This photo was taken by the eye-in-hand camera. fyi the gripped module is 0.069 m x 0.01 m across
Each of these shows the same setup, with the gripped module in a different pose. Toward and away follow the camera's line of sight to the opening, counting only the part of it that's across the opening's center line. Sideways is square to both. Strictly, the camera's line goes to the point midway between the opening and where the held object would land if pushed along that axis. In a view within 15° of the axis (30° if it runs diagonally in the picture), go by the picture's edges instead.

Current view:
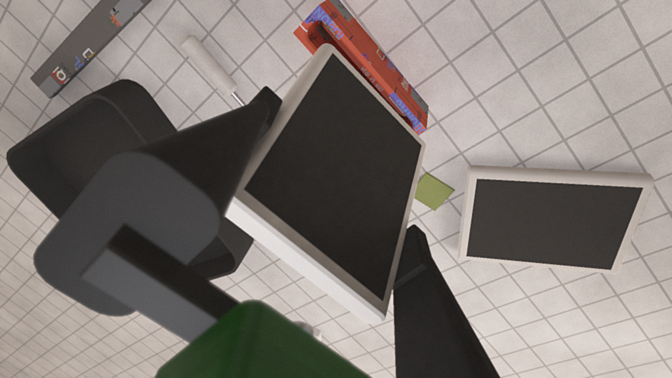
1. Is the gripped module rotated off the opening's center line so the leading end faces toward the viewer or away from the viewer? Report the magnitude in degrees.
toward, 13 degrees
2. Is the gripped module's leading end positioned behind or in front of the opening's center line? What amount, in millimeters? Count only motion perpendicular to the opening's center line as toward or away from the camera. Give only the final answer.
behind, 1.2 mm
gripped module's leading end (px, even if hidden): [374, 101]
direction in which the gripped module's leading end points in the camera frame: [0.29, -0.68, 0.67]

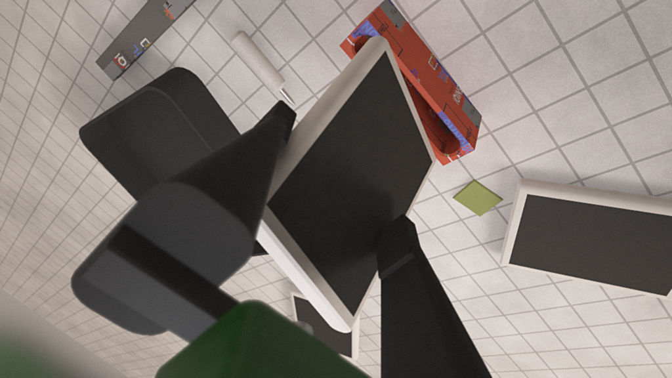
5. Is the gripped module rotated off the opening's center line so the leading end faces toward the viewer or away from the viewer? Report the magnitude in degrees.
toward, 11 degrees
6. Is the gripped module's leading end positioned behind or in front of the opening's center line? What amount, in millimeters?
in front, 0.2 mm
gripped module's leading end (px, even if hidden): [405, 105]
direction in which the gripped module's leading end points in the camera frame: [0.47, -0.70, 0.54]

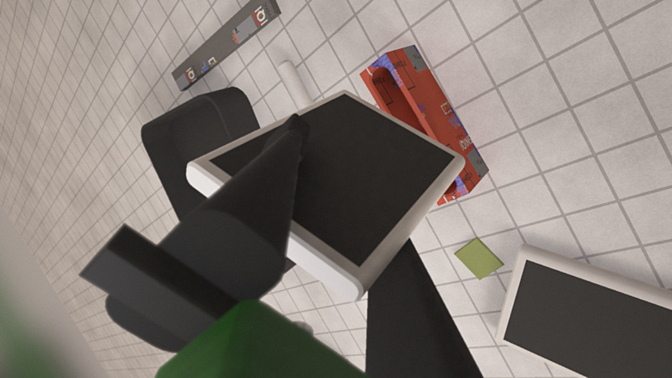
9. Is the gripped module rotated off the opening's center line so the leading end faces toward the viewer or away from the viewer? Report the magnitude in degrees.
away, 1 degree
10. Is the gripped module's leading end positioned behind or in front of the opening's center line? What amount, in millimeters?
0.0 mm
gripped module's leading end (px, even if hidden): [398, 129]
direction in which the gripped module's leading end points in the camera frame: [0.53, -0.42, 0.73]

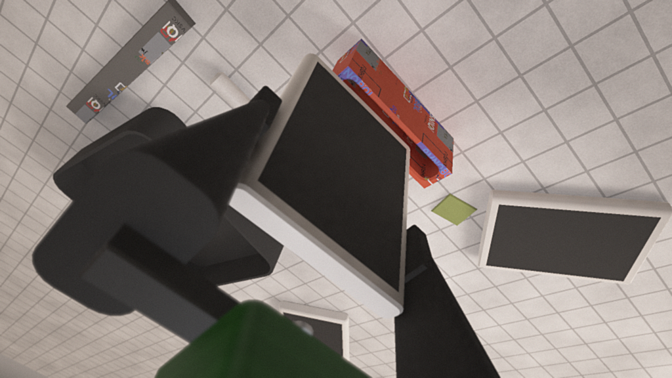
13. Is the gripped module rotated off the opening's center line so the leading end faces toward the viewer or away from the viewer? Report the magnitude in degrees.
away, 4 degrees
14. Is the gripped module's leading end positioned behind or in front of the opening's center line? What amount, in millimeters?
in front, 11.2 mm
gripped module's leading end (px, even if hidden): [358, 108]
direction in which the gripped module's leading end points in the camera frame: [0.16, -0.63, 0.76]
